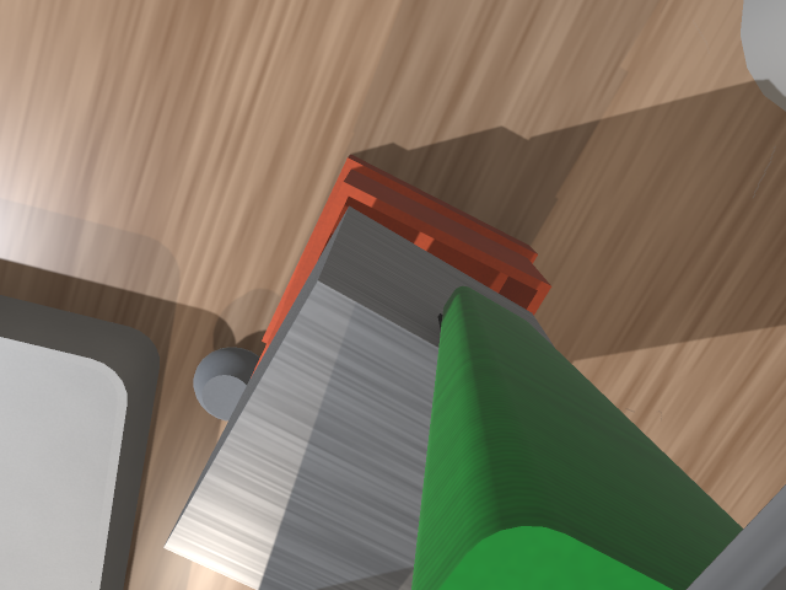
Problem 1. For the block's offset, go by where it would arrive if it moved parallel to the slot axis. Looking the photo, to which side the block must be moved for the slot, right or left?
Right

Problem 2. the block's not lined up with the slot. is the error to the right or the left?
to the left

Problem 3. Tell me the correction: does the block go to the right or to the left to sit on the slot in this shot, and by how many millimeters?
To the right, 1.9 millimeters

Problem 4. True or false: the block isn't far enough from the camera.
False

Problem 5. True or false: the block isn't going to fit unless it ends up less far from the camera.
True

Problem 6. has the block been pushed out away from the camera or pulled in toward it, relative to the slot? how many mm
pushed out away from the camera, 0.9 mm

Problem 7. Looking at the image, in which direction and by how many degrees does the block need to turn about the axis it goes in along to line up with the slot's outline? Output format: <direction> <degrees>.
counterclockwise 4

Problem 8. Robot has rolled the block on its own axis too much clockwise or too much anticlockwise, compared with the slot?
clockwise

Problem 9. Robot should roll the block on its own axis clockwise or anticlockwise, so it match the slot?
anticlockwise
